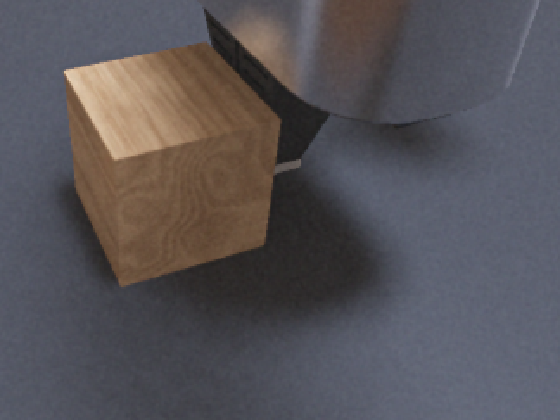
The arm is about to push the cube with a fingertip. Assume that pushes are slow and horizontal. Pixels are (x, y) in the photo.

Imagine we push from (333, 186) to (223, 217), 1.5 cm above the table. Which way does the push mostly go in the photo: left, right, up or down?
left

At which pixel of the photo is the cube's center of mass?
(165, 159)

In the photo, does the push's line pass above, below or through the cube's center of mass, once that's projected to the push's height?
Below it

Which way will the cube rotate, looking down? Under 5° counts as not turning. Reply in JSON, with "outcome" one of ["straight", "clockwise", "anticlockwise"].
{"outcome": "clockwise"}
